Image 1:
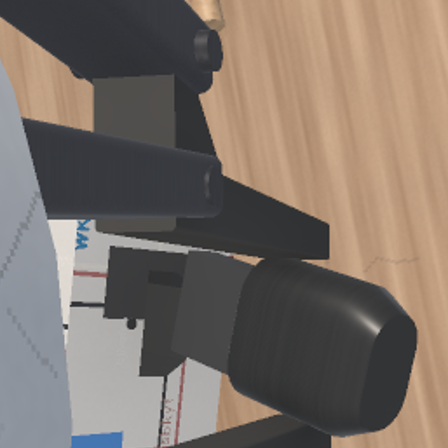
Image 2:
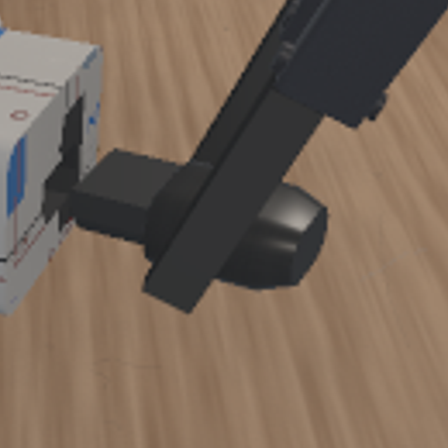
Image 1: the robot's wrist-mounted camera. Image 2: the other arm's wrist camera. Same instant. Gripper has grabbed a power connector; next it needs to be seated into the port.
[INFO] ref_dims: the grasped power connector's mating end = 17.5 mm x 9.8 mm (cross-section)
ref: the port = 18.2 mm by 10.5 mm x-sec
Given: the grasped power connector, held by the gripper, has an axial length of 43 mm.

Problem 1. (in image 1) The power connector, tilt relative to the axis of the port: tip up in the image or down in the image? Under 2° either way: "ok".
Up
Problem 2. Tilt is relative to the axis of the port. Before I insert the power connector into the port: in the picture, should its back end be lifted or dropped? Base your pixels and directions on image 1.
Lifted
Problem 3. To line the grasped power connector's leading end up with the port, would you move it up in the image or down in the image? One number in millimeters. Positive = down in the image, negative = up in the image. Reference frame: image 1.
5
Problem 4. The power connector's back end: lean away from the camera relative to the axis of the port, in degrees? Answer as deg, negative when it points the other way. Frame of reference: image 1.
-1
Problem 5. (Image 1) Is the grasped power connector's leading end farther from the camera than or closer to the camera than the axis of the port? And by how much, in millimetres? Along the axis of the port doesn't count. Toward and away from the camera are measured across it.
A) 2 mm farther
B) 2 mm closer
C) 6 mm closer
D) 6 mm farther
A
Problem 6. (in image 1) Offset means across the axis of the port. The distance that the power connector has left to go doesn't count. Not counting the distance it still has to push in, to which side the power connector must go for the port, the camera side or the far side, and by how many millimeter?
To the camera side, 2 mm.
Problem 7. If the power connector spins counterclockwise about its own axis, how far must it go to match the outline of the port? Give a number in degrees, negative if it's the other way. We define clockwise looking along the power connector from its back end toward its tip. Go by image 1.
-2
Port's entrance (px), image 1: (167, 324)
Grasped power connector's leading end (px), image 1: (200, 300)
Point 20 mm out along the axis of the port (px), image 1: (251, 339)
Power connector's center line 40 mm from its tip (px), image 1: (374, 368)
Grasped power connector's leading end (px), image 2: (92, 190)
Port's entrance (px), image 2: (59, 185)
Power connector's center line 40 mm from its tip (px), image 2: (294, 242)
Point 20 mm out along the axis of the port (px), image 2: (162, 207)
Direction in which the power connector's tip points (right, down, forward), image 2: [-0.85, -0.25, 0.46]
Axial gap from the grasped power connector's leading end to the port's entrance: 5 mm
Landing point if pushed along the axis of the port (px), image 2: (67, 185)
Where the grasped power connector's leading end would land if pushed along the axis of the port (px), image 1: (180, 297)
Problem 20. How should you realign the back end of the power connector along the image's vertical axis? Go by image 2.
Tilt it up
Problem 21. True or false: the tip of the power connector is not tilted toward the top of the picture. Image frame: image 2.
False
